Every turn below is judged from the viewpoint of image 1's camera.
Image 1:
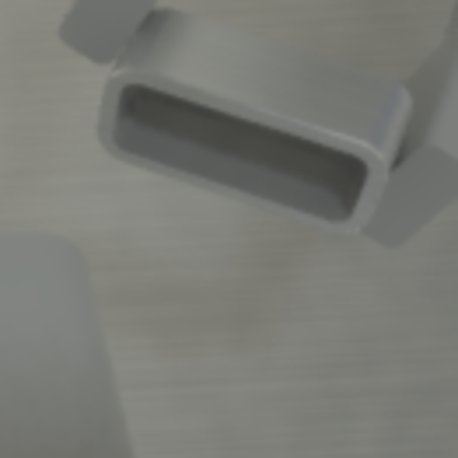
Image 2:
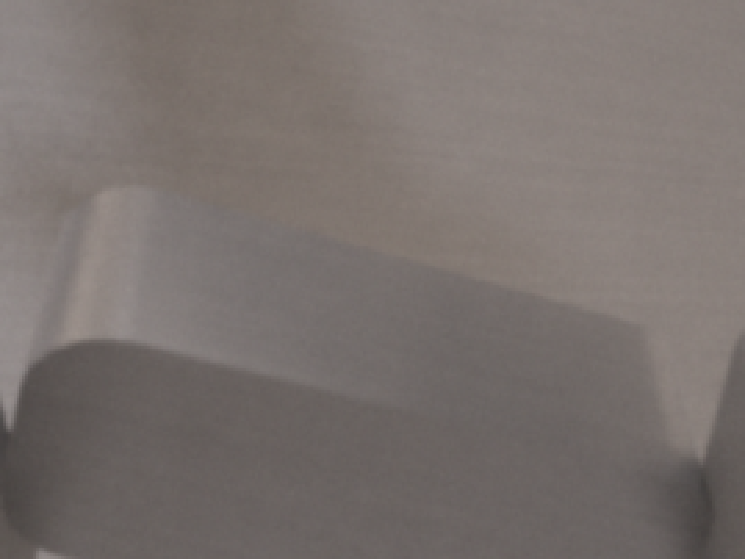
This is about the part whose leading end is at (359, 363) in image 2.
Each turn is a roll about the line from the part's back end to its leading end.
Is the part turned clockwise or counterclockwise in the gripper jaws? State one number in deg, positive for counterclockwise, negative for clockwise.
19
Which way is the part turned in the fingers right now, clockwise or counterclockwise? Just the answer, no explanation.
Counterclockwise
